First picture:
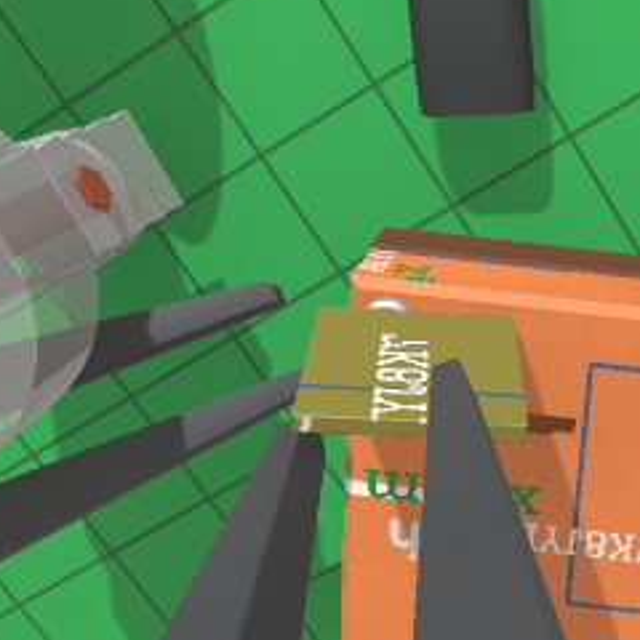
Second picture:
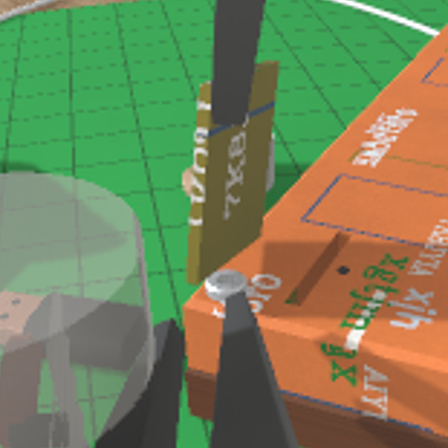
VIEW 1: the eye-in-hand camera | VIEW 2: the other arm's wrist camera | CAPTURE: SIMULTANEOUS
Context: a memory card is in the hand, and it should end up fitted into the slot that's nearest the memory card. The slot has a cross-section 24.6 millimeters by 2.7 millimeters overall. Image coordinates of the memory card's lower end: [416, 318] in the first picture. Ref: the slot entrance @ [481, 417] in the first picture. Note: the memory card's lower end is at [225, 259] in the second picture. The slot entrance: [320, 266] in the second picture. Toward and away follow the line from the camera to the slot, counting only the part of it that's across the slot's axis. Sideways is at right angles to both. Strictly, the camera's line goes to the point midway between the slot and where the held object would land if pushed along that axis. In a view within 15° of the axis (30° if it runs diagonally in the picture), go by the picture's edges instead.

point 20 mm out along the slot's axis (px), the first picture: [456, 481]
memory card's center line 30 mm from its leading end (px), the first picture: [411, 420]
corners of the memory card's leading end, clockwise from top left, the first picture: [319, 305], [513, 316], [512, 331], [318, 321]
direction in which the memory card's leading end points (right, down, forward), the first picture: [-0.12, -0.42, 0.90]
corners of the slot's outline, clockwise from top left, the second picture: [338, 231], [352, 234], [299, 306], [284, 302]
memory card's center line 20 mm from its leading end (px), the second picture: [235, 144]
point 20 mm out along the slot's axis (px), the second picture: [322, 161]
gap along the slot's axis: 3.2 mm
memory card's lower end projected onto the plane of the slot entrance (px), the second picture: [226, 274]
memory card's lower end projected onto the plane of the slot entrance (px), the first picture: [421, 311]
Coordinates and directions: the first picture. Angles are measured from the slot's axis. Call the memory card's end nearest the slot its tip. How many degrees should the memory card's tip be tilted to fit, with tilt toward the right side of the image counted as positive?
10°
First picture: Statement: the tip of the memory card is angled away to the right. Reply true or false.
false
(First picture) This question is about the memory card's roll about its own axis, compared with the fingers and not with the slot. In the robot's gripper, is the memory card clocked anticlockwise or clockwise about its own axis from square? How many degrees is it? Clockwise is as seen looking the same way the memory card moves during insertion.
clockwise, 26°
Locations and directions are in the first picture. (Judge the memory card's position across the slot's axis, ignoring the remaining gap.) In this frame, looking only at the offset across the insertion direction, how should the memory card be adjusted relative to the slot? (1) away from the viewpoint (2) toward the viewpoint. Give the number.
1
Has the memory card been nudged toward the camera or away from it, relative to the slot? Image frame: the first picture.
Toward it
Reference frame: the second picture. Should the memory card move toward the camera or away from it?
away
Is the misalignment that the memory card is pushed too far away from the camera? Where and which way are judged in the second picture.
No
